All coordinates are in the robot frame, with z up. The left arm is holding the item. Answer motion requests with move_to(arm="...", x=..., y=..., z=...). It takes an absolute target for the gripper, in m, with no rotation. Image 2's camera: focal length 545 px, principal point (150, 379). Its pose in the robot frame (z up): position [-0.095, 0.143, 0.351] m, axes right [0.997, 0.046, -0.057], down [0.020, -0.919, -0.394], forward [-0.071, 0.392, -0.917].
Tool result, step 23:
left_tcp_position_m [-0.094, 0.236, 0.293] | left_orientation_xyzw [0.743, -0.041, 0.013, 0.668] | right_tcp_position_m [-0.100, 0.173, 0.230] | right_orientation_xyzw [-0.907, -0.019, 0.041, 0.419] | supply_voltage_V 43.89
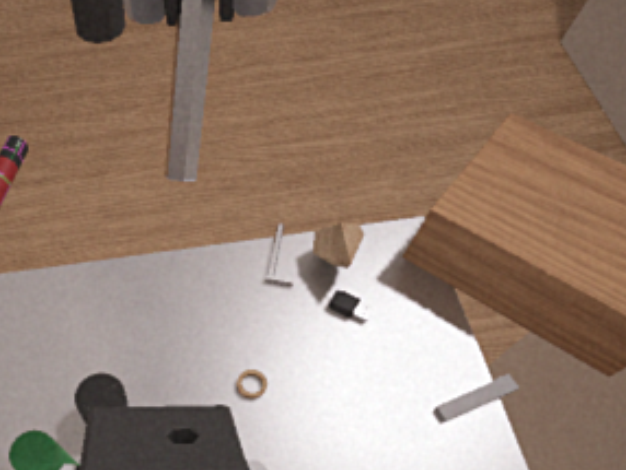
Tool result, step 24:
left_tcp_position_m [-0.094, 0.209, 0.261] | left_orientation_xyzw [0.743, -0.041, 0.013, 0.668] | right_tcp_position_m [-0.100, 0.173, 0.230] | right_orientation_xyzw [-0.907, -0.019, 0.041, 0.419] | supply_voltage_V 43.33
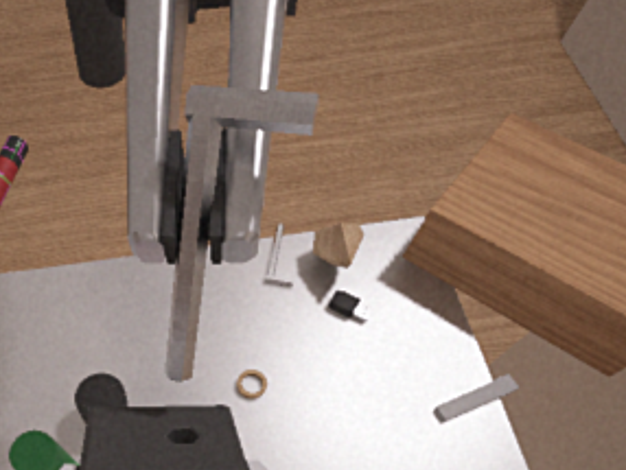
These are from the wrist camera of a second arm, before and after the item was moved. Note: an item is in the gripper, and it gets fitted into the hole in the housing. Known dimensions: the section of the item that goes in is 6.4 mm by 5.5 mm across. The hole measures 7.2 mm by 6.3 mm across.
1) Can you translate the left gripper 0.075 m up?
move_to(arm="left", x=-0.094, y=0.209, z=0.336)
